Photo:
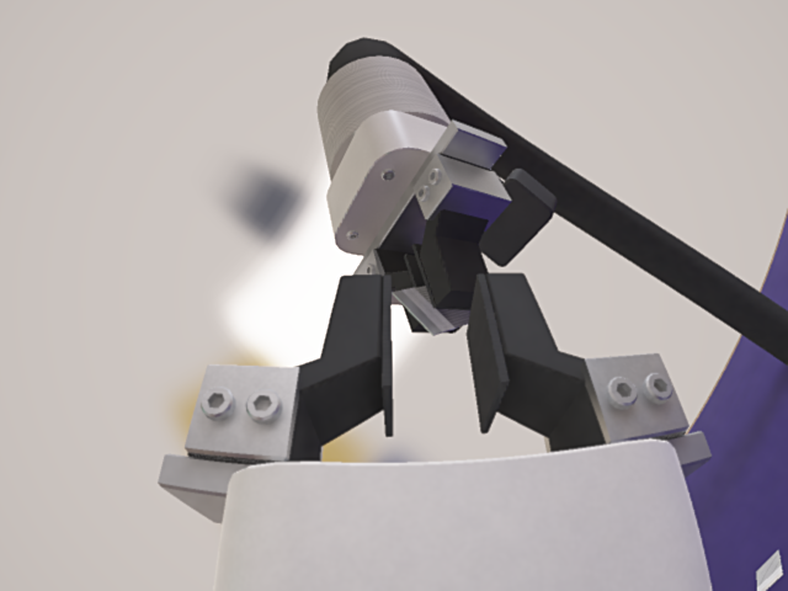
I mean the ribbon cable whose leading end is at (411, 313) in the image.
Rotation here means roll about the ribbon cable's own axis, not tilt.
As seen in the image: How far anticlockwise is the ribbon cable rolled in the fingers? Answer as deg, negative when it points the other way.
18
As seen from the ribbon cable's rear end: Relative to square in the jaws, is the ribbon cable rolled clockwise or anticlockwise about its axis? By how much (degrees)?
clockwise, 18 deg
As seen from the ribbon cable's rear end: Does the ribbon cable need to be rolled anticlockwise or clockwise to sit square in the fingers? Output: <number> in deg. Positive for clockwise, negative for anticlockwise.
-18
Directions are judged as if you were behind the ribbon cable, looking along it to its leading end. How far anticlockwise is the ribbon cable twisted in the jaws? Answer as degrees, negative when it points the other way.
-18
